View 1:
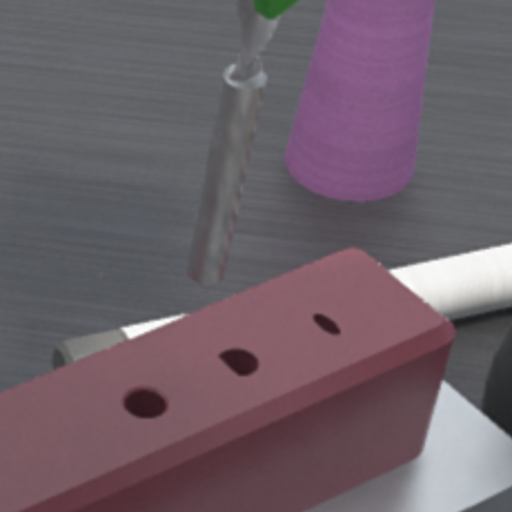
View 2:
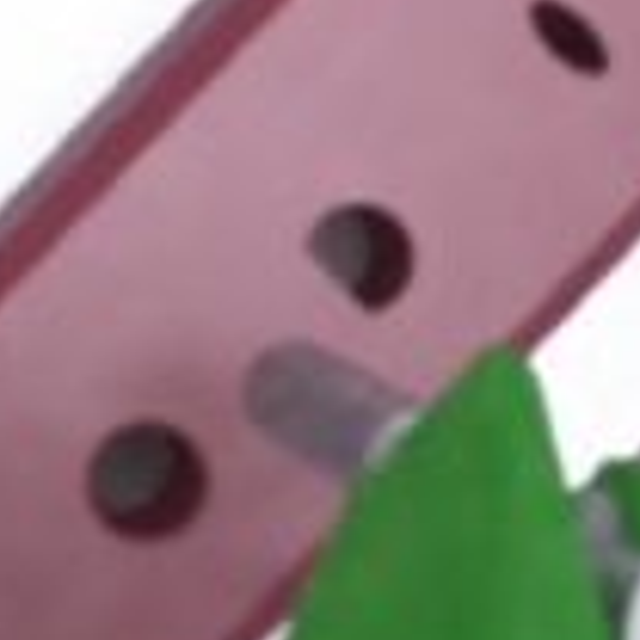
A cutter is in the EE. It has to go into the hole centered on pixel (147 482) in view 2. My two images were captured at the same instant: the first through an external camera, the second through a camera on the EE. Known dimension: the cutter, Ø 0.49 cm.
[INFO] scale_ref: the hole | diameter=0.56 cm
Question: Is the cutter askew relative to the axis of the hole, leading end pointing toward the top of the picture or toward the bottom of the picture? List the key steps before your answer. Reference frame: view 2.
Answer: Leading end at (292, 391)
50 mm back along its center line: (533, 533)
If it were straight, that would be at (457, 474)
The difference has a component of 60.0 px toward the bottom of the picture
At about 27.73 px/mm, that's 60.0 / 27.73 = 2.2 mm
Its tail end leans asin(2.2 / 50) = 3° that way, so its leading end points toward the top of the picture
Final answer: Up
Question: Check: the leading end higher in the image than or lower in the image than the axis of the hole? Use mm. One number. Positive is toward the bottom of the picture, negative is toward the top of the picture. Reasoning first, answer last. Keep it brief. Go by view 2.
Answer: Leading end at (292, 391), hole at (147, 482)
Gap along the axis ≈ 18.6 mm
Pushed straight in, it lands at (247, 369)
Its miss has a component of 112.1 px toward the top of the picture
Scale that way ≈ 20.11 px/mm
Offset = 112.1 / 20.11 = 5.6 mm
Final answer: -5.6
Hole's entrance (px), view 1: (145, 402)
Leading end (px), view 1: (204, 274)
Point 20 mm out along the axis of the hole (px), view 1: (158, 286)
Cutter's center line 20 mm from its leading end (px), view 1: (230, 150)
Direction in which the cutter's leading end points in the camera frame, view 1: [-0.01, 0.66, 0.76]
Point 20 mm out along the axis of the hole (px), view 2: (187, 516)
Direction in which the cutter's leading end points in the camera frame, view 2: [-0.22, -0.12, 0.97]
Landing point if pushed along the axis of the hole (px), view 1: (190, 381)
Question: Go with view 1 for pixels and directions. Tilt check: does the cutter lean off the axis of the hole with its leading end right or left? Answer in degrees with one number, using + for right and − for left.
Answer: -3
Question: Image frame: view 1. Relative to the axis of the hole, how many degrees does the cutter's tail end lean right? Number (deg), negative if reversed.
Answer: 3
